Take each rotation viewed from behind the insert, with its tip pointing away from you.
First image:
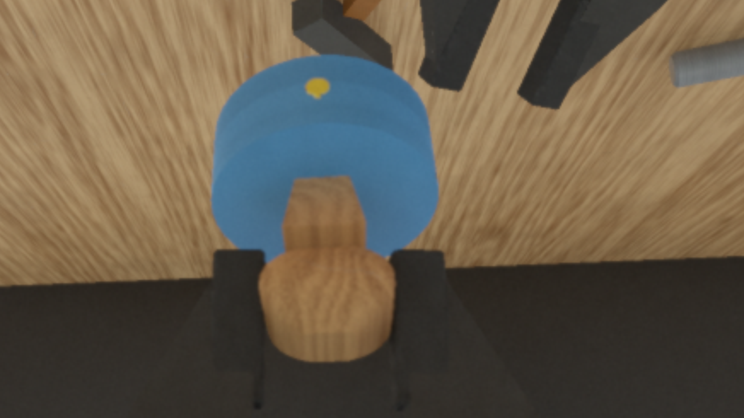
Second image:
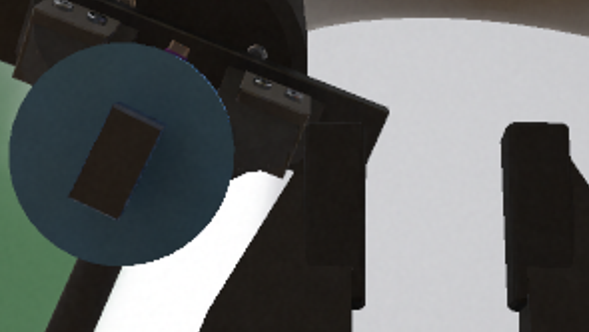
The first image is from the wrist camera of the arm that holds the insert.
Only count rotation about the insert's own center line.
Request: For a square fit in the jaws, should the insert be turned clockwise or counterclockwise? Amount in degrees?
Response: Clockwise, 5°

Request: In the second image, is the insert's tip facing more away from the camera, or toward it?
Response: Toward
